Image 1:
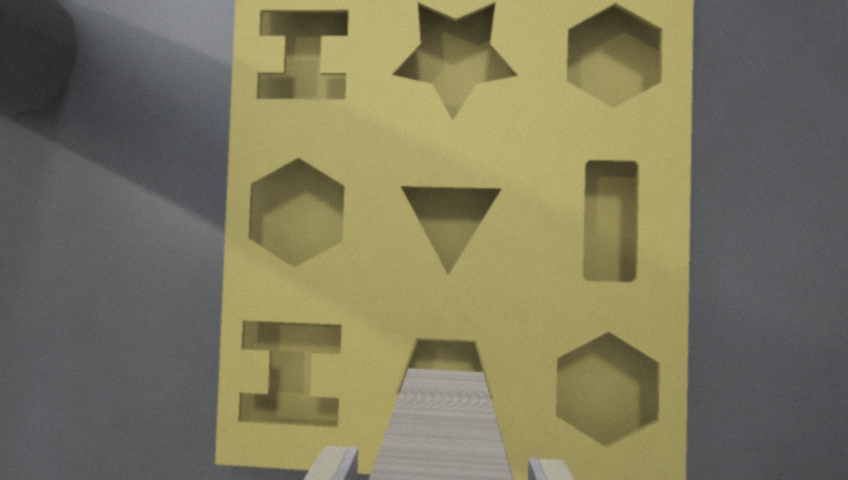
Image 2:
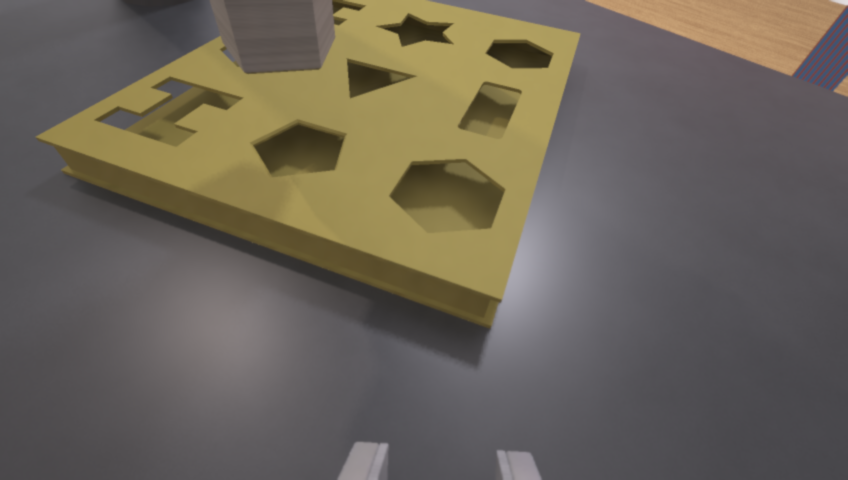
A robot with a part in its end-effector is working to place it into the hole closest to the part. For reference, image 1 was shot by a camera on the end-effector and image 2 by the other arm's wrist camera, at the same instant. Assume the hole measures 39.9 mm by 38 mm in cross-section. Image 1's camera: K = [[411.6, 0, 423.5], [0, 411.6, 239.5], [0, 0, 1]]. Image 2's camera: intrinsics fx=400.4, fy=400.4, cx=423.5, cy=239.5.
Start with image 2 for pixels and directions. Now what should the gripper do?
It's lined up and straight, so push it straight in.
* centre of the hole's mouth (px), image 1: (445, 381)
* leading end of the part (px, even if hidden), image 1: (443, 420)
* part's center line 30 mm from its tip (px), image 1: (442, 468)
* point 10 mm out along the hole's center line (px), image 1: (444, 389)
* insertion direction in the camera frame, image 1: [0.06, 0.03, 1.00]
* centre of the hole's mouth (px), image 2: (300, 147)
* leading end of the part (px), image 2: (282, 51)
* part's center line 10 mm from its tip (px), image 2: (276, 21)
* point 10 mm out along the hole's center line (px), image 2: (296, 127)
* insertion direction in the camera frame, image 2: [-0.07, 0.65, 0.75]
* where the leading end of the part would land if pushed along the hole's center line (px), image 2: (300, 147)
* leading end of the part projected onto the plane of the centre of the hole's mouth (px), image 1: (445, 380)
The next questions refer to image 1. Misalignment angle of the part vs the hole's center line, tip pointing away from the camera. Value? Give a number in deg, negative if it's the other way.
0
